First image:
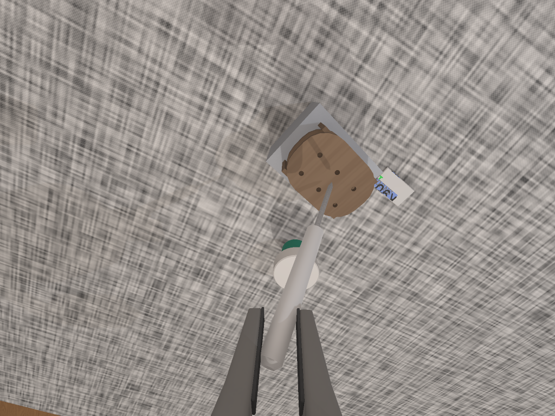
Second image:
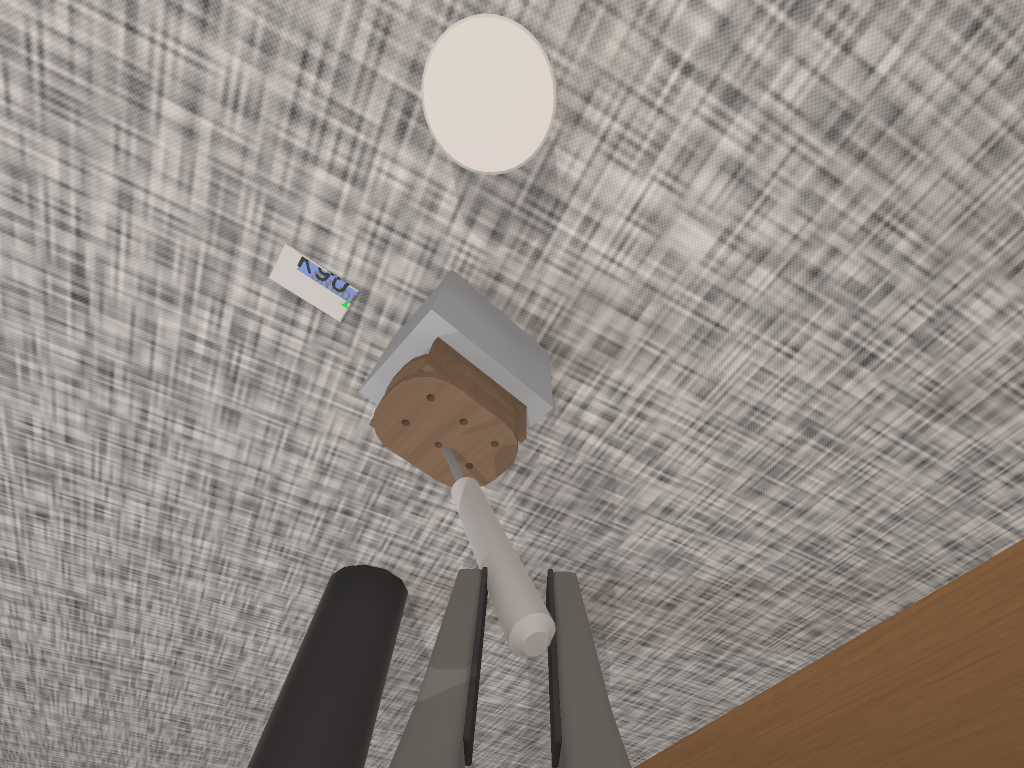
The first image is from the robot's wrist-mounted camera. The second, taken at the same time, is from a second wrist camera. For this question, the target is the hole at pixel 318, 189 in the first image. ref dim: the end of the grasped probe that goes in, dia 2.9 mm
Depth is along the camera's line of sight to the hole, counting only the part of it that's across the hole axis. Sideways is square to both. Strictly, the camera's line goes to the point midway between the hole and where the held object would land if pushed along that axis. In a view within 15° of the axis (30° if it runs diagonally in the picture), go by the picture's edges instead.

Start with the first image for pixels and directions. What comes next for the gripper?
Tilt the grasped probe's tail end 26° right and 10° to the near side, pivoting on its tip. Shift the grasped probe 9.4 mm left and 3.7 mm to the far side. Then guide it straight in.
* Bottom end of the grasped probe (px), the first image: x=331, y=182
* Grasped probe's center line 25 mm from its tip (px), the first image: x=322, y=209
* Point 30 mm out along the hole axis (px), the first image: x=325, y=209
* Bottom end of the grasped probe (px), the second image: x=445, y=446
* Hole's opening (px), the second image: x=463, y=421
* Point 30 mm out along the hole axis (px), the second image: x=452, y=475
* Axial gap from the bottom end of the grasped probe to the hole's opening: 6.4 mm
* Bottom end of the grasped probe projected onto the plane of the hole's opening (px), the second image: x=447, y=436
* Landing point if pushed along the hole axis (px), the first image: x=330, y=179
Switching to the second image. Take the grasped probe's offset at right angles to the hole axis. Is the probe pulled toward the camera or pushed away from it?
pushed
